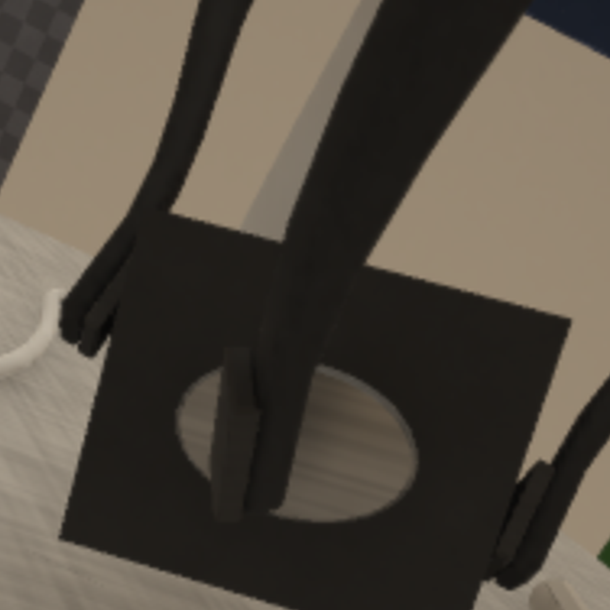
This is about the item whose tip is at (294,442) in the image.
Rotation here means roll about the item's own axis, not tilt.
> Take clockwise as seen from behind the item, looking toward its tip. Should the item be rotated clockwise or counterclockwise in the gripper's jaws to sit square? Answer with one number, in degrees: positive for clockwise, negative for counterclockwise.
-13

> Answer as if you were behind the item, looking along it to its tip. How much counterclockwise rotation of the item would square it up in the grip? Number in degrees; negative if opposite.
13

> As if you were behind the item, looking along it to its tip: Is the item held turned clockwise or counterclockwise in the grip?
Clockwise

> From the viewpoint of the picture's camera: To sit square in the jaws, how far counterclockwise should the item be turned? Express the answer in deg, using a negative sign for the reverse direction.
-13
